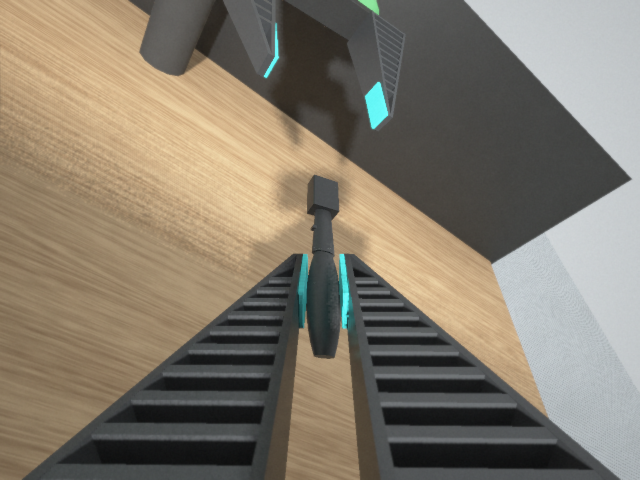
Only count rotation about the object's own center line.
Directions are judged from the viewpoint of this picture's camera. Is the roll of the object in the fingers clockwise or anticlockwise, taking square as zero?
Clockwise
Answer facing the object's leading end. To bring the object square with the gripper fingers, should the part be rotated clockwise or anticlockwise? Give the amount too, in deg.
26 deg clockwise
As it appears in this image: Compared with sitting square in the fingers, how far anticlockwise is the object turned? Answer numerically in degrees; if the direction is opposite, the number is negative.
-26
